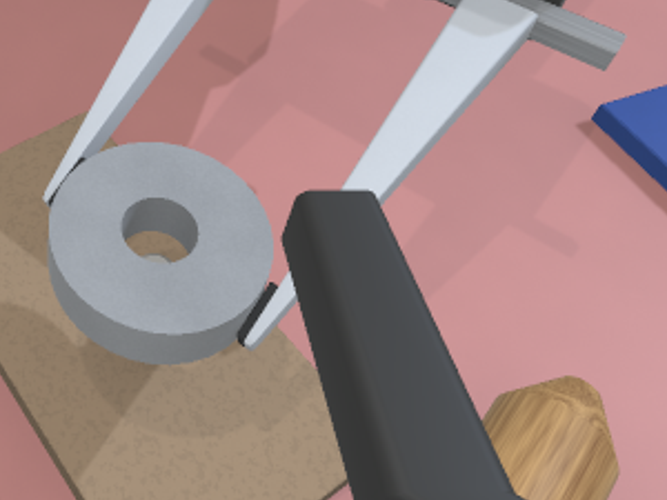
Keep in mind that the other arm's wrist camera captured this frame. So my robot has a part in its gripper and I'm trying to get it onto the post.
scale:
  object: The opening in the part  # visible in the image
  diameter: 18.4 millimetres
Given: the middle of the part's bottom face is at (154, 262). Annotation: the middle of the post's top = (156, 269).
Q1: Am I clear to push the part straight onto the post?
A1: Yes. It's lined up and straight, so push it straight on.
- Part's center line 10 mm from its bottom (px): (157, 240)
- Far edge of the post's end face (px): (158, 255)
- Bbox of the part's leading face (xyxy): [48, 176, 262, 364]
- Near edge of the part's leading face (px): (136, 361)
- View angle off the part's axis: 32 deg
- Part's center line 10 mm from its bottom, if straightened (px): (158, 240)
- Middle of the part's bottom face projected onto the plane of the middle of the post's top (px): (153, 266)
